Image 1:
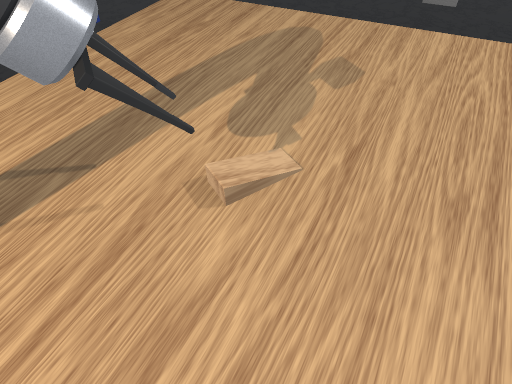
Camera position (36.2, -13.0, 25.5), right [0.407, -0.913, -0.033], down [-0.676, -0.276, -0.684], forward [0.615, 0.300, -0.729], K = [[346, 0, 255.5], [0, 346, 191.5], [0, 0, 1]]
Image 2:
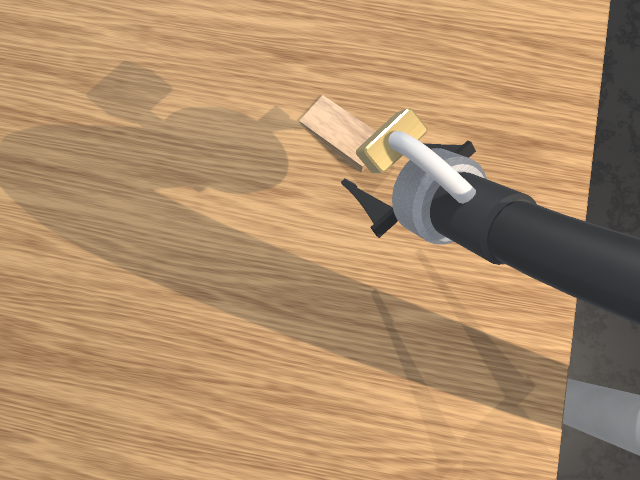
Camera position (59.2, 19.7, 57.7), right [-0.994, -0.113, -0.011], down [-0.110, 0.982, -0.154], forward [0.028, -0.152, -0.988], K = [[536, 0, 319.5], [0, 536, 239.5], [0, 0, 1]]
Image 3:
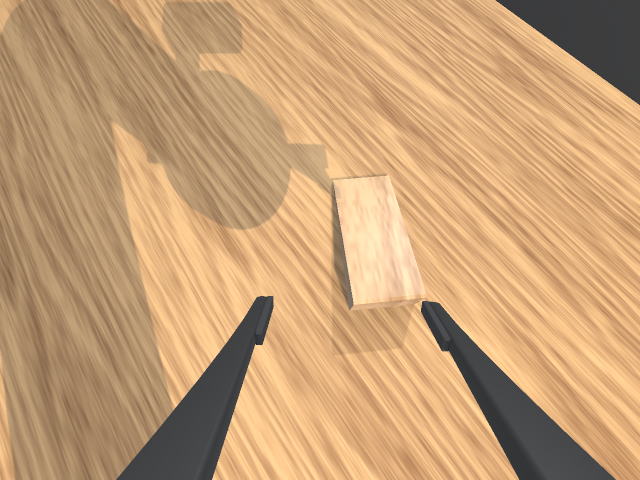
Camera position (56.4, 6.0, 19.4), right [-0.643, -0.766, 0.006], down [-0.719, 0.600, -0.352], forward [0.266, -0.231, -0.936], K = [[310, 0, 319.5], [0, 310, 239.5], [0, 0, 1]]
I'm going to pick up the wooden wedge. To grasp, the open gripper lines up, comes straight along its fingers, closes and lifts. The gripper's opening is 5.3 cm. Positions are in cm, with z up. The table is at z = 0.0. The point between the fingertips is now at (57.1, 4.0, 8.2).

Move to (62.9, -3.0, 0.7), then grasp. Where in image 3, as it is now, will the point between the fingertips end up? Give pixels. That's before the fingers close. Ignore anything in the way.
(356, 189)

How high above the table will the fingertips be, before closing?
0.7 cm

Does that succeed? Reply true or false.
false
